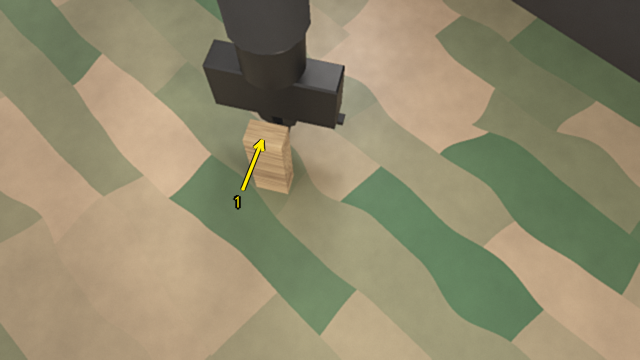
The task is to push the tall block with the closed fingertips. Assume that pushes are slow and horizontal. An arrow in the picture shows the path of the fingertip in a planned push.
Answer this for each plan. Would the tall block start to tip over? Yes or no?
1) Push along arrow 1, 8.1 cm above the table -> Yes
